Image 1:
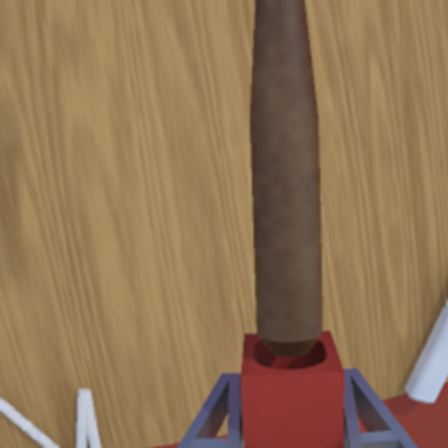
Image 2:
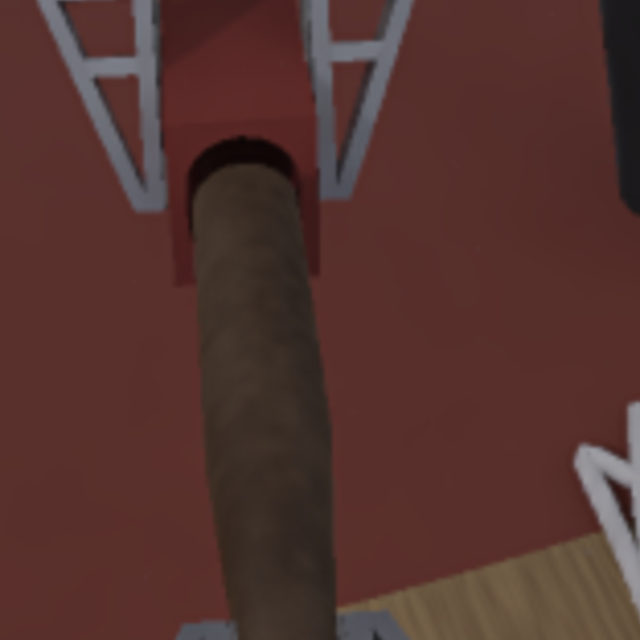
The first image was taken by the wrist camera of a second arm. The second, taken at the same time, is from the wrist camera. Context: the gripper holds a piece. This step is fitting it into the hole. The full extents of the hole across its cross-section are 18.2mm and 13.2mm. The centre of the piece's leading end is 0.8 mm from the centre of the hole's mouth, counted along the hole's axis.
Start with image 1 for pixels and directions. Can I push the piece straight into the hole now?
Yes. It's lined up and straight, so slide it straight in.
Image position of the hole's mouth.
[289, 351]
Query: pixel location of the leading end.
[289, 347]
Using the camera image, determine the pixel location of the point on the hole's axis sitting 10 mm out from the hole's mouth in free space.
[288, 299]
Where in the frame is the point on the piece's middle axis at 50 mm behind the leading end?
[282, 71]
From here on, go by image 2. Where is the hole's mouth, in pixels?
[244, 203]
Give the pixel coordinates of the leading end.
[244, 207]
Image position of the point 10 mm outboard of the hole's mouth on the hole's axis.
[249, 253]
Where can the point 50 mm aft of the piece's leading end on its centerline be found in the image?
[274, 512]
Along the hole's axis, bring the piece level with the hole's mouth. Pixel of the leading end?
[244, 203]
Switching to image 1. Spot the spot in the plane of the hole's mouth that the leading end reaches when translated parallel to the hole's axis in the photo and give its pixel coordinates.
[289, 351]
